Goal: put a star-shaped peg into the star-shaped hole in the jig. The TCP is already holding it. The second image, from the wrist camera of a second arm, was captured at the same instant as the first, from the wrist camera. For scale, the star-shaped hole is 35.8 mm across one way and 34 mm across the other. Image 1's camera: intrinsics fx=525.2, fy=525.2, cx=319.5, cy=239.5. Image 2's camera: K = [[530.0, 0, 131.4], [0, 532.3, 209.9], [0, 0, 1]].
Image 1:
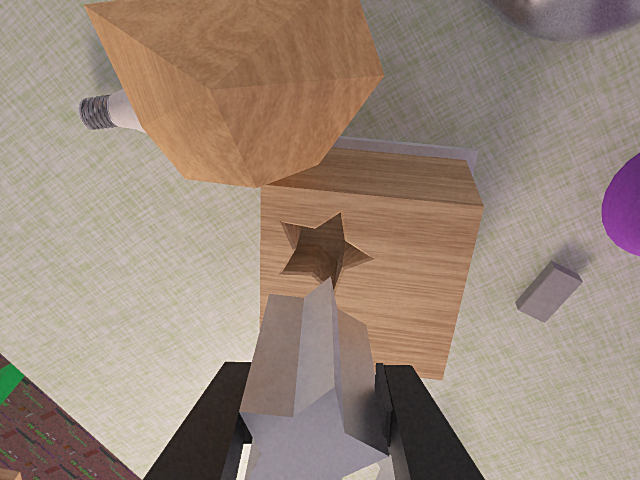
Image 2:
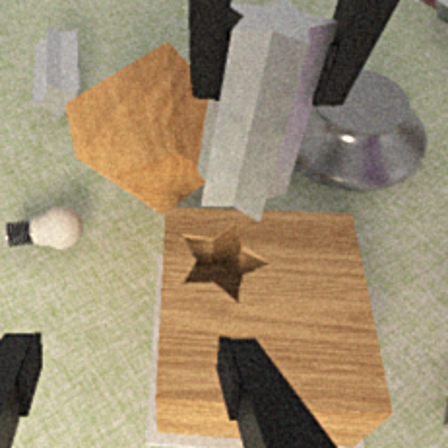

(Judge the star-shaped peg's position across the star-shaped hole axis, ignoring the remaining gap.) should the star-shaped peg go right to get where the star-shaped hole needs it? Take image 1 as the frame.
no
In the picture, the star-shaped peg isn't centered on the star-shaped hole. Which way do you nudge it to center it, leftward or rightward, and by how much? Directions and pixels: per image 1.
Leftward, 1.6 mm
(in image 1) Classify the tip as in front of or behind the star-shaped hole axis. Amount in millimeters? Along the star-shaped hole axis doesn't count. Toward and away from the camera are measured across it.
In front, 1.1 mm
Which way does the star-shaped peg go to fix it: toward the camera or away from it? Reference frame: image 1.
Away from the camera, 1.1 mm.
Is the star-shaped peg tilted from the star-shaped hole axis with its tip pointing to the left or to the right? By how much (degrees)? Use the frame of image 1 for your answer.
Left, 3°
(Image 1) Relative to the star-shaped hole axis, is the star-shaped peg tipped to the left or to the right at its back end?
Right
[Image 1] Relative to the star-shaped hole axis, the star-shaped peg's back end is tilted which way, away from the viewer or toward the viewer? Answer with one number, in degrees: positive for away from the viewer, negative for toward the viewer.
-13
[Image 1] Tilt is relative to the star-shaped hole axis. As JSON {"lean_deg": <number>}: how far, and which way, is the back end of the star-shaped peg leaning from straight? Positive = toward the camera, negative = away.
{"lean_deg": 13}
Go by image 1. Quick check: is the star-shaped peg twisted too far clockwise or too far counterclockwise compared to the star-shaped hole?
counterclockwise
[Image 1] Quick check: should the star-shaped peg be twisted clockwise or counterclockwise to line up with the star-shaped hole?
clockwise
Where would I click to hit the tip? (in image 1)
[312, 323]
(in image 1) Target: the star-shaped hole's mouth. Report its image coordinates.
[321, 253]
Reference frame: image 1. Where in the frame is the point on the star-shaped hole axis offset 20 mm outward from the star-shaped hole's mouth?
[316, 281]
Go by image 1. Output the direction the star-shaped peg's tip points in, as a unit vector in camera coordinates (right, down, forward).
[0.01, -0.29, 0.96]
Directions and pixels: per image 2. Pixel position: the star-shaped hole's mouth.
[221, 259]
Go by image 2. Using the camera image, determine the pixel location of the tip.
[237, 190]
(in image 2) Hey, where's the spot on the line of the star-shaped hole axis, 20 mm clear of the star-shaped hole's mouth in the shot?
[226, 232]
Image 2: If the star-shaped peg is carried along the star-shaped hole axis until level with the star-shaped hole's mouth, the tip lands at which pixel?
[225, 258]
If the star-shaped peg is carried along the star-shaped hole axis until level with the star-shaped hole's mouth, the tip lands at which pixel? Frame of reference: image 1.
[326, 251]
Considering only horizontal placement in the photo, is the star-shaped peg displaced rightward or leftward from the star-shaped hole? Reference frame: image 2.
It's displaced rightward.
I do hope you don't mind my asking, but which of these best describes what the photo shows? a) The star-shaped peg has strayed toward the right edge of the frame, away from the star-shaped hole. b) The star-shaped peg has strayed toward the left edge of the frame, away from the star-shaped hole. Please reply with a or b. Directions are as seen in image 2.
a
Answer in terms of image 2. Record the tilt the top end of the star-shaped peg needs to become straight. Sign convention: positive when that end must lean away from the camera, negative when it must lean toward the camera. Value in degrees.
-13°
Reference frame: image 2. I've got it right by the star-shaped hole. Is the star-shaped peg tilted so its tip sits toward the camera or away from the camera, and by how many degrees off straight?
Tip toward the camera, 13°
